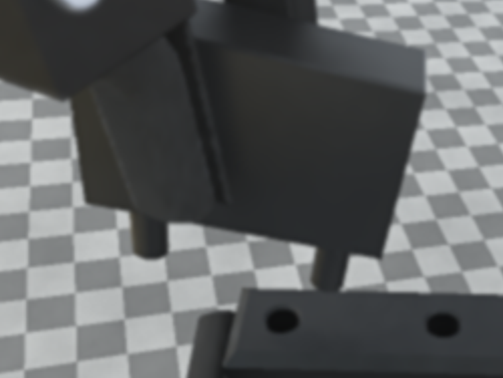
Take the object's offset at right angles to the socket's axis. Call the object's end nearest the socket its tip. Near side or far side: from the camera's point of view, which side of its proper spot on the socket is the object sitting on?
Far side

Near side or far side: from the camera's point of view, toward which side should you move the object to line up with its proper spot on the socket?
Near side

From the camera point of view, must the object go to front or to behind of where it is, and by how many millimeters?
To front, 5 mm

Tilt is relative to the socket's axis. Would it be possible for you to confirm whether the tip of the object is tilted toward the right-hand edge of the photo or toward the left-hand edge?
It is tilted toward the left-hand edge.

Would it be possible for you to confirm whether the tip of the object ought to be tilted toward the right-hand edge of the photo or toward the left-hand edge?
It ought to be tilted toward the right-hand edge.

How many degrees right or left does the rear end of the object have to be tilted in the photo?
13° left.

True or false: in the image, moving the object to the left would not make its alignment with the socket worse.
False

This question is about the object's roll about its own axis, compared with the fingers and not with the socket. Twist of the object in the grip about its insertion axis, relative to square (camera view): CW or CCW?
CCW
